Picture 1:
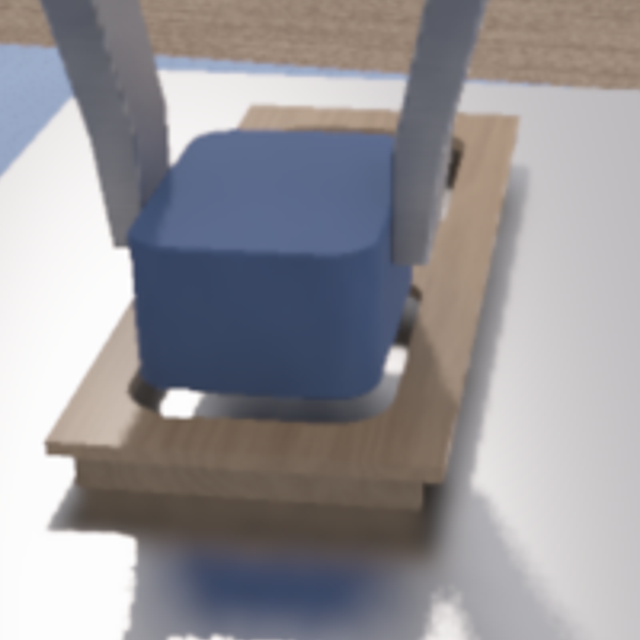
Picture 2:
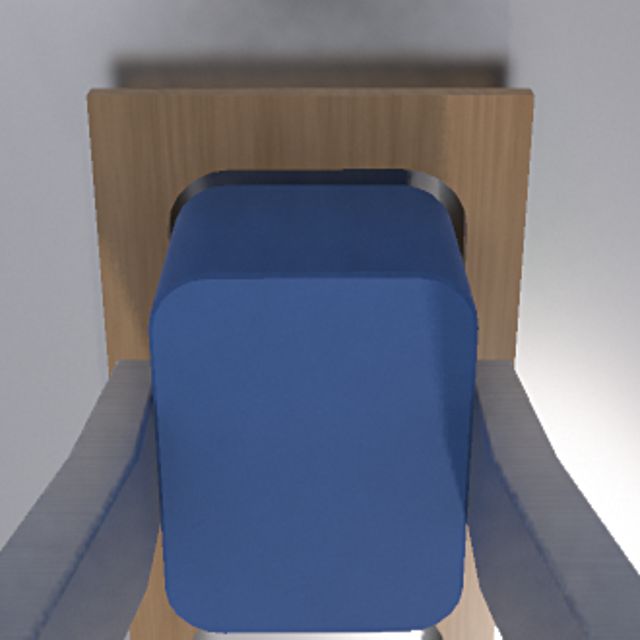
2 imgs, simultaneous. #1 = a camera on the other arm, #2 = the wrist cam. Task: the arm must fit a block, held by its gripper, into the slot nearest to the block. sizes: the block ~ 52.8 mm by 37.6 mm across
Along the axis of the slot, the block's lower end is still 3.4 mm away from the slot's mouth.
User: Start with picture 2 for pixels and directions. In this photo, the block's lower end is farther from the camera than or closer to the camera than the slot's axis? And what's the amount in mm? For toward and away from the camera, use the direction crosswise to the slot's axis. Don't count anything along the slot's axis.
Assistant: Closer, 1.6 mm

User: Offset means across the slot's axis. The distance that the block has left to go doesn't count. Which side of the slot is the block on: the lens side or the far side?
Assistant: the lens side

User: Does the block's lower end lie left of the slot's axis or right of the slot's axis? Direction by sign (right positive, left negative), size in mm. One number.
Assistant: -0.6

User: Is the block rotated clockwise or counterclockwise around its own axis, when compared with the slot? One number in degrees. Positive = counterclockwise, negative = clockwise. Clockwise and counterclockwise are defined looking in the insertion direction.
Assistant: 0

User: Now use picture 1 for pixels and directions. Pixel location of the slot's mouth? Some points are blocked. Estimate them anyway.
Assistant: [282, 339]

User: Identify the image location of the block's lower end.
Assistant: [283, 324]

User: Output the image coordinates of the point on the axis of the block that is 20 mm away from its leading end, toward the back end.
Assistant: [278, 205]

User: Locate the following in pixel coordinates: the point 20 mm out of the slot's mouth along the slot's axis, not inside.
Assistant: [277, 222]

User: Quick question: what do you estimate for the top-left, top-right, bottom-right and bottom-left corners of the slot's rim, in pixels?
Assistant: [195, 265], [428, 277], [385, 428], [113, 411]

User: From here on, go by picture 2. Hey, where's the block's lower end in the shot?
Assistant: [313, 352]

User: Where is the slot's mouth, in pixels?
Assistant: [317, 347]

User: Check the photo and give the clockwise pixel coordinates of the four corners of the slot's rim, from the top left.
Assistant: [164, 169], [470, 169], [452, 504], [182, 504]

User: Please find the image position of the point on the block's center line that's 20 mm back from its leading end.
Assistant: [314, 450]

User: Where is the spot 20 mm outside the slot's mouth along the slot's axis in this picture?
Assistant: [317, 442]

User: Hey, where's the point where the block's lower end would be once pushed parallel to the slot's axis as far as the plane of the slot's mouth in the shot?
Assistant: [313, 337]

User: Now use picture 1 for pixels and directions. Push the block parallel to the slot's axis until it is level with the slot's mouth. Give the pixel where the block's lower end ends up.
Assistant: [283, 343]
